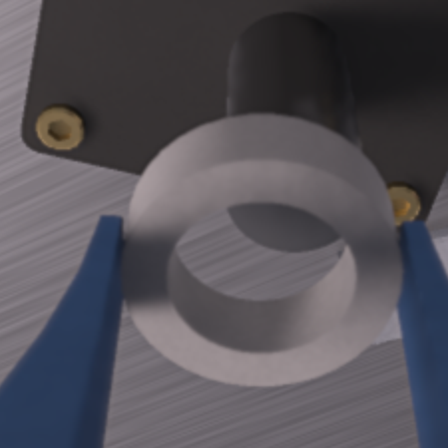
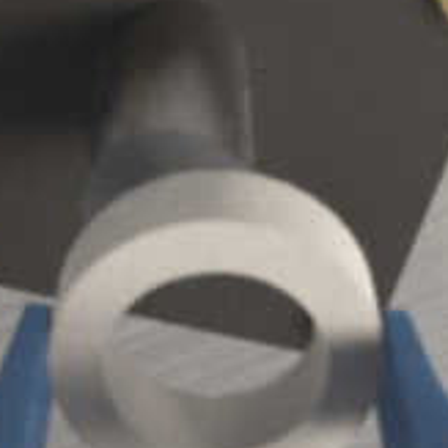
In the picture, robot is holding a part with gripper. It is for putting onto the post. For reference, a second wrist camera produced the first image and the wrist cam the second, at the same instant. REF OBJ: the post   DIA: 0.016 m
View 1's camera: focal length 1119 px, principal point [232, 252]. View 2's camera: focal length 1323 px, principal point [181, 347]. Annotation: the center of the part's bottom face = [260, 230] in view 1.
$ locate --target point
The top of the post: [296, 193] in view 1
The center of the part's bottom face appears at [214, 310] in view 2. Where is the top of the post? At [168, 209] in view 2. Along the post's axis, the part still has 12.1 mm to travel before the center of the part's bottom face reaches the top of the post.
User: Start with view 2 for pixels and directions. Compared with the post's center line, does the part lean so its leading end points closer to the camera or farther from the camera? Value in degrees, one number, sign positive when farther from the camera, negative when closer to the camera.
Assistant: +0.9
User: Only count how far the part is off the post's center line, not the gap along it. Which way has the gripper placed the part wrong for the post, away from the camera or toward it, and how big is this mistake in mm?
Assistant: Away from the camera, 3.0 mm.
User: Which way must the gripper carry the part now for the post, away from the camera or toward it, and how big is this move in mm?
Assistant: Toward the camera, 3.0 mm.
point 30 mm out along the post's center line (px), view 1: [308, 368]
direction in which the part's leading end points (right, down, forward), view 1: [0.01, -0.58, 0.82]
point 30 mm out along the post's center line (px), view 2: [160, 410]
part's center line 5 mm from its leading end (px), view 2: [215, 342]
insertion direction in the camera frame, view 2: [0.01, -0.57, 0.82]
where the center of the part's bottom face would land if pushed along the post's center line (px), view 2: [213, 238]
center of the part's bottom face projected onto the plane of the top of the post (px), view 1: [259, 169]
